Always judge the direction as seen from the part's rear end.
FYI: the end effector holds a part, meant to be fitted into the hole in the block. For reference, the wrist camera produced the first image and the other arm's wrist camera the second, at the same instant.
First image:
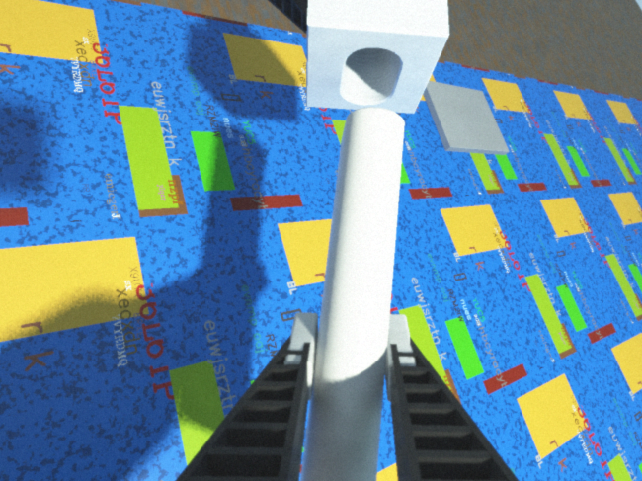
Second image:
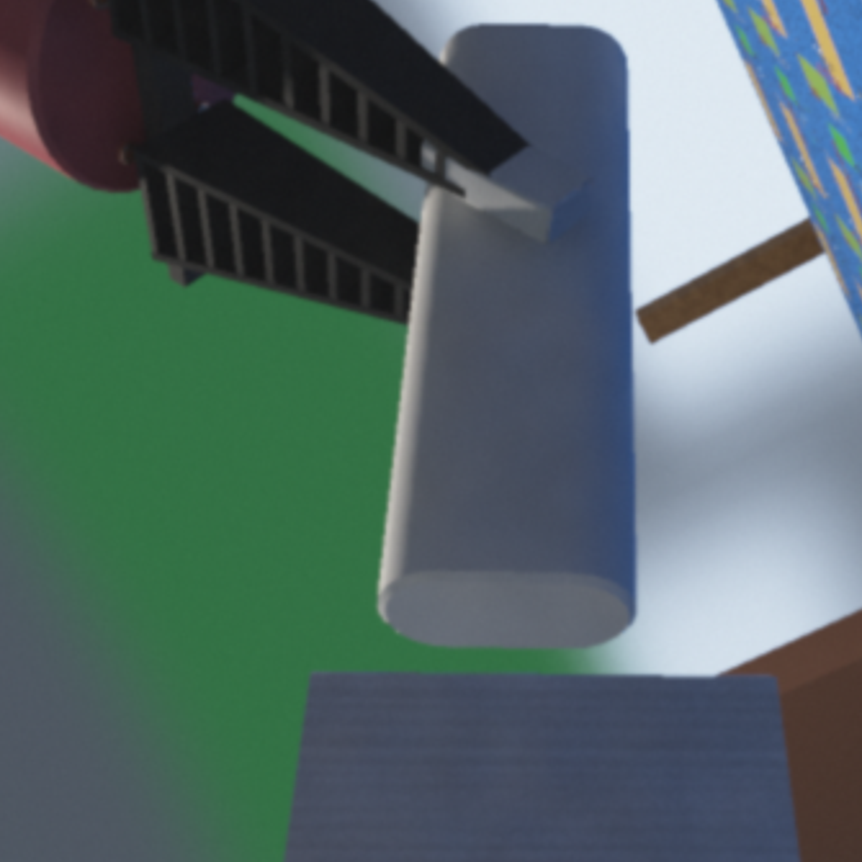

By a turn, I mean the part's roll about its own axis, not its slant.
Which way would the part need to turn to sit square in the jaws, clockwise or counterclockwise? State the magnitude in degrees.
Counterclockwise, 5.8 degrees
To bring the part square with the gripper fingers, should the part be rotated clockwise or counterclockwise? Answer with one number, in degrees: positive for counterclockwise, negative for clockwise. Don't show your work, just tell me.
+5.8
